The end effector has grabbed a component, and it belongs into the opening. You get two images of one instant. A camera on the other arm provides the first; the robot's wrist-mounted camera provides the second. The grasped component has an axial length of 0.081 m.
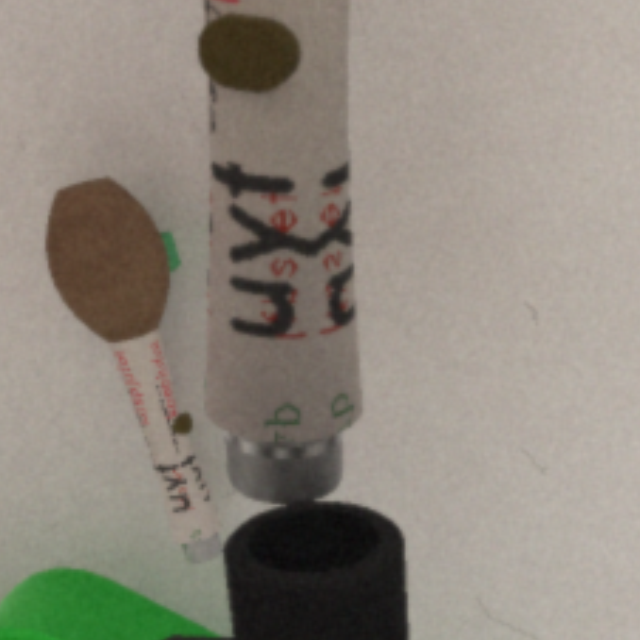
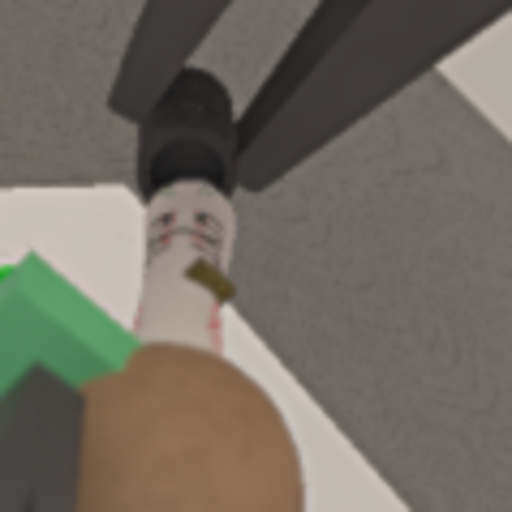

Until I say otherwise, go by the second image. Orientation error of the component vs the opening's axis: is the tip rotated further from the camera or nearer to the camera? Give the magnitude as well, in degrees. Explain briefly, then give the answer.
If it were straight, the component would be seen about 24° from end-on
It's seen about 21° from end-on
Its rear end leans 24 - 21 = 3° nearer to the camera, so its tip points further from the camera
So: further, 3 degrees
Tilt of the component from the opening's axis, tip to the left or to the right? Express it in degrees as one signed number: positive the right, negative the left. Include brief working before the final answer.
Tip at [191, 209]
50 mm back along its center line: [169, 402]
If it were straight, that would be at [195, 430]
The difference has a component of 25.5 px to the left
At about 11.01 px/mm, that's 25.5 / 11.01 = 2.3 mm
Its rear end leans asin(2.3 / 50) = 3° that way, so its tip points to the right
So: 3
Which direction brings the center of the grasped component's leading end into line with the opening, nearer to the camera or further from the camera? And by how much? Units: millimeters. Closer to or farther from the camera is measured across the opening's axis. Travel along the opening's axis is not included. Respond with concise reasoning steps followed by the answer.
The second image: tip at [191, 209], opening at [187, 173]
The first image: tip at [285, 477], opening at [313, 540]
Let g be the gap along the axis, d the offset away from the second image's camera, and s the offset to the right in the second image
s ≈ 0.5 mm
In the second image it looks 4.5 mm out along the axis: 0.38 g + 0.92 d = 4.5
In the first image it looks 4.7 mm out along the axis: 0.88 g + 0.44 d - 0.17 s = 4.7
Solving: g = 3.8 mm, d = 3.3 mm
So: nearer, 3.3 mm
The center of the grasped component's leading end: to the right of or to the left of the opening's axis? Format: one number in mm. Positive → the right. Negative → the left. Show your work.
Tip at [191, 209], opening at [187, 173]
Gap along the axis ≈ 3.7 mm
Pushed straight in, it lands at [191, 197]
Its miss has a component of 3.6 px to the right
Scale that way ≈ 7.98 px/mm
Offset = 3.6 / 7.98 = 0.5 mm
So: 0.5
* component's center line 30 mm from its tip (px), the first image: [277, 41]
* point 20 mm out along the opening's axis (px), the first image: [291, 269]
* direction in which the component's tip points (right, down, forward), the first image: [-0.06, 0.82, 0.58]
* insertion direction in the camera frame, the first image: [0.01, 0.83, 0.55]
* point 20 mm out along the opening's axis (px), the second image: [187, 241]
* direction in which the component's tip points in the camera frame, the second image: [0.00, -0.42, 0.91]
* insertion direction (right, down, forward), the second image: [-0.04, -0.47, 0.88]
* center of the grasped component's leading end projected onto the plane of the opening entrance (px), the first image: [289, 522]
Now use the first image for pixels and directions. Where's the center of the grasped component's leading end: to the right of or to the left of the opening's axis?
left
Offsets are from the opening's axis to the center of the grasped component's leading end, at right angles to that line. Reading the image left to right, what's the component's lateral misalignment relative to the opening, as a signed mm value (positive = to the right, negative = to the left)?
-1.6 mm
